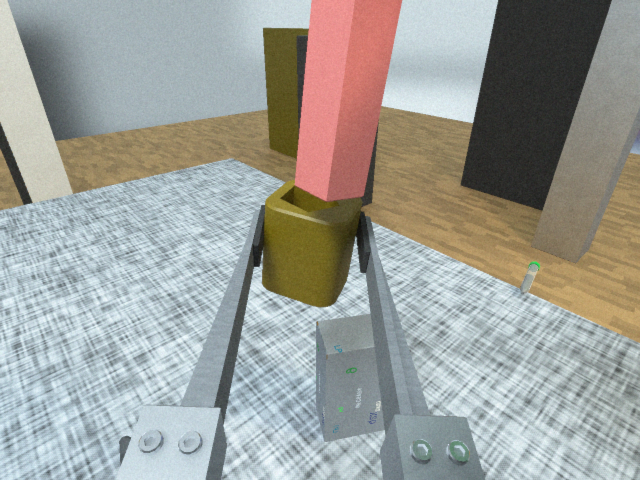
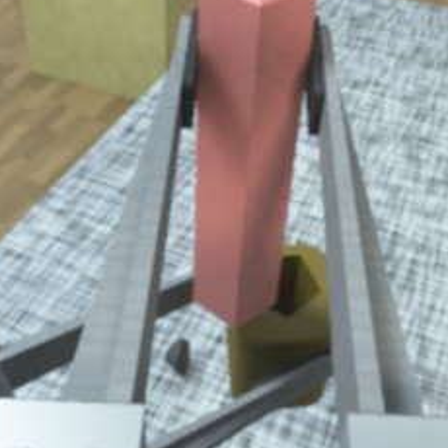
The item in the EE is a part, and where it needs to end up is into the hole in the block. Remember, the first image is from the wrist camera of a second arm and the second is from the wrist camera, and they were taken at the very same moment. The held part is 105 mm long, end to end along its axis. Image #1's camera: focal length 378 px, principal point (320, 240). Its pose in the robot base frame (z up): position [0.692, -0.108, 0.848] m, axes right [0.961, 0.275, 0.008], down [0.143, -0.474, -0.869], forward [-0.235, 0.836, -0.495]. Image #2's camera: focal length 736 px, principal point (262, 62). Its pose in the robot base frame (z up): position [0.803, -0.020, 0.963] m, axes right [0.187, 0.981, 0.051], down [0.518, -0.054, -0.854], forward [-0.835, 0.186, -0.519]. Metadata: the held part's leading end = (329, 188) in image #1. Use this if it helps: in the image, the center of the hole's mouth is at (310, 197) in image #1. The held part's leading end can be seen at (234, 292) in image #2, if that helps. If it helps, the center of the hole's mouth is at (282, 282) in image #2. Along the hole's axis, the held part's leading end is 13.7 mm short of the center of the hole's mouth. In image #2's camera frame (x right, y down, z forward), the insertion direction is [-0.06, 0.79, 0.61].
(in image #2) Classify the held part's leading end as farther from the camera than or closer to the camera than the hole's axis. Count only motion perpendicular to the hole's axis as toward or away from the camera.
closer
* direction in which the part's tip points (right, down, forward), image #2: [-0.07, 0.79, 0.61]
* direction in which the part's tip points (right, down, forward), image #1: [-0.12, 0.84, 0.52]
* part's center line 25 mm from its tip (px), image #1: (340, 112)
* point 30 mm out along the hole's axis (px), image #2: (290, 218)
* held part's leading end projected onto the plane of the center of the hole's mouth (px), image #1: (324, 223)
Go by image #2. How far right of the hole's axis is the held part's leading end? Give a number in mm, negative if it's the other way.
-13.8
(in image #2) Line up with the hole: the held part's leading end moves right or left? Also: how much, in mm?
13.8 mm right
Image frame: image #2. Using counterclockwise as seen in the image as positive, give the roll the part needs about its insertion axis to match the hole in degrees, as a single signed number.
5
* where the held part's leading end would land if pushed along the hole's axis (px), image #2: (232, 320)
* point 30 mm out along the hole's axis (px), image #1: (319, 122)
